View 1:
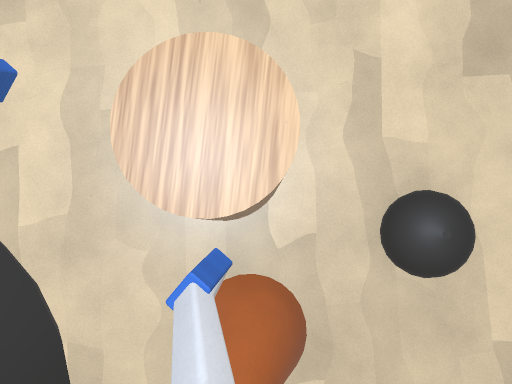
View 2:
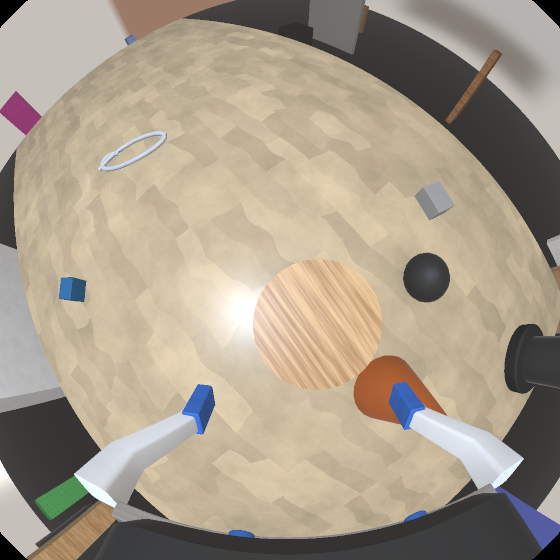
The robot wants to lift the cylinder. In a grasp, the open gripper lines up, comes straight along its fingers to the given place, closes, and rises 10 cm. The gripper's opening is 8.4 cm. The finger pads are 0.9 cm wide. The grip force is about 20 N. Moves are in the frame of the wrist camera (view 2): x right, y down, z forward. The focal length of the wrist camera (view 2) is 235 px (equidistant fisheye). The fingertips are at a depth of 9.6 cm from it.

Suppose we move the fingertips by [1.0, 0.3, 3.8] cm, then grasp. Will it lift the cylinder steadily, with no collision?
No
